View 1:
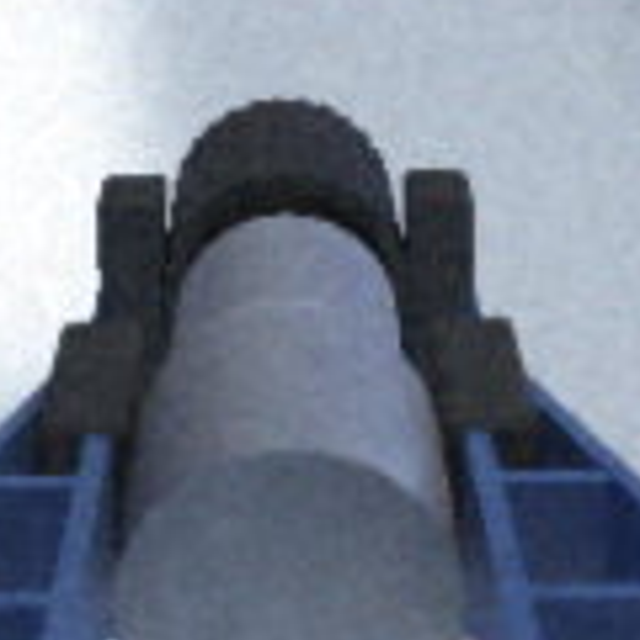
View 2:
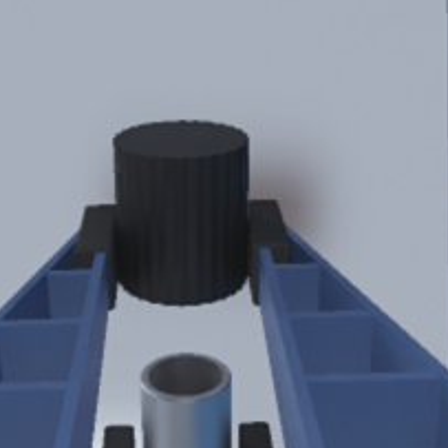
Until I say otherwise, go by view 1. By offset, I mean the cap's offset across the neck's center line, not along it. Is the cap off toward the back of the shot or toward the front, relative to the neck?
Toward the back
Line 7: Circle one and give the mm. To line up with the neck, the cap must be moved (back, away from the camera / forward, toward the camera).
Forward, toward the camera, 6.3 mm
